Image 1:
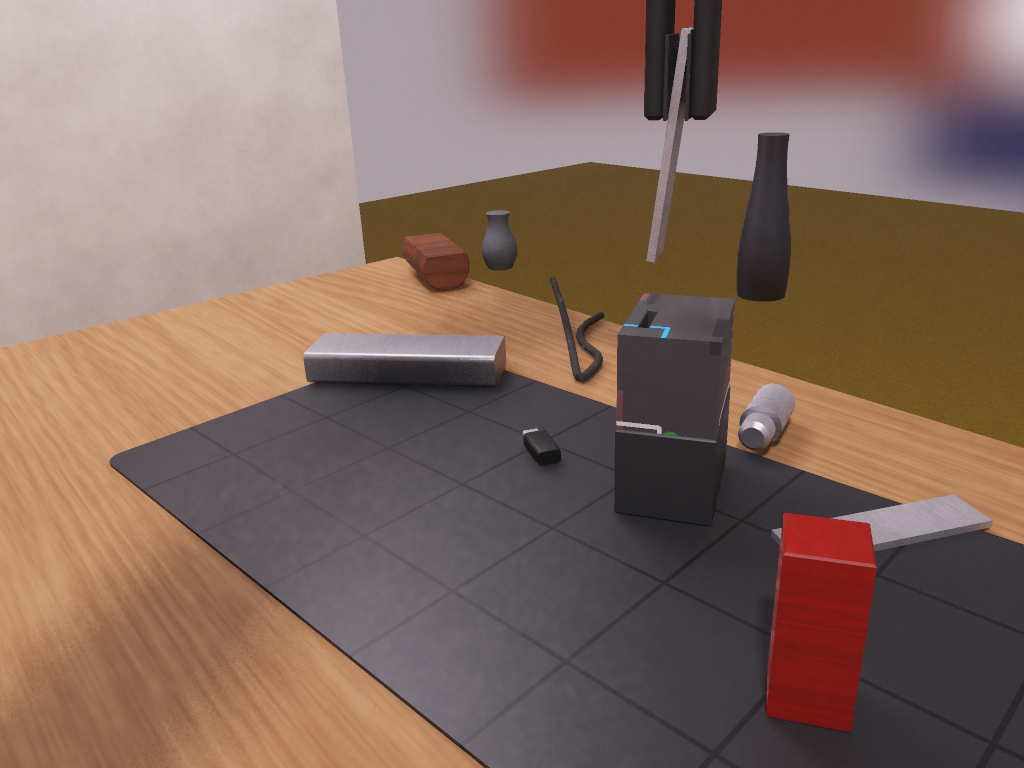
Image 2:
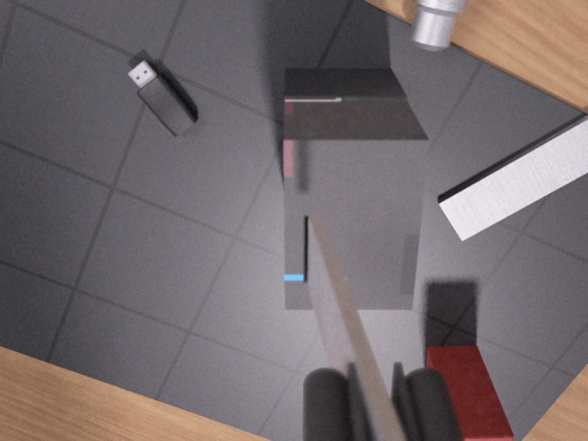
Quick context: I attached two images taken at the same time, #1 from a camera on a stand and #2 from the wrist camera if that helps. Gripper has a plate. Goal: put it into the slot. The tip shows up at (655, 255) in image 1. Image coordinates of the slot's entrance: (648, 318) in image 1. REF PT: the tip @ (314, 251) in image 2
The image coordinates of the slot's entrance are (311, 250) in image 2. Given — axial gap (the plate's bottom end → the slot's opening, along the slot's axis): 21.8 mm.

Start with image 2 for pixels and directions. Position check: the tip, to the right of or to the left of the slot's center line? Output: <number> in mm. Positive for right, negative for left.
0.7

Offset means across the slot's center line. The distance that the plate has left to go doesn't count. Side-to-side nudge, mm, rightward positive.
-0.7 mm

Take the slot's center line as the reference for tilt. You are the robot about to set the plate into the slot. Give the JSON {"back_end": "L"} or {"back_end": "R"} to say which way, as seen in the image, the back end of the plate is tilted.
{"back_end": "R"}

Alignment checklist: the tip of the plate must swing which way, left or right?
right

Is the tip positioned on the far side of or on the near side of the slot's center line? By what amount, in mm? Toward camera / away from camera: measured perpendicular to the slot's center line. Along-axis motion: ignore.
11.9 mm to the near side

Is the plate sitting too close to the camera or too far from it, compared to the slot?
Too close
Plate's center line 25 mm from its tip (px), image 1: (664, 191)
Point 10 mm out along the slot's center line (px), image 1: (648, 293)
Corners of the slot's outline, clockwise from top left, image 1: (648, 310), (657, 310), (648, 327), (637, 327)
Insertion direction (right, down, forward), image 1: [0.04, 0.92, 0.39]
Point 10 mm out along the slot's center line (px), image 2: (312, 268)
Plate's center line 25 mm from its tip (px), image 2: (332, 310)
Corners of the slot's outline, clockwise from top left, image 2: (305, 216), (319, 216), (318, 281), (304, 281)
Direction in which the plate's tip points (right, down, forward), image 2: [-0.12, -0.45, 0.89]
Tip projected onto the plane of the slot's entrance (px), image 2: (312, 211)
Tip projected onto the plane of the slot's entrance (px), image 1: (653, 309)

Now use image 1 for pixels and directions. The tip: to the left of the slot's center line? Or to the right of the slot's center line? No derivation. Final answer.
Right
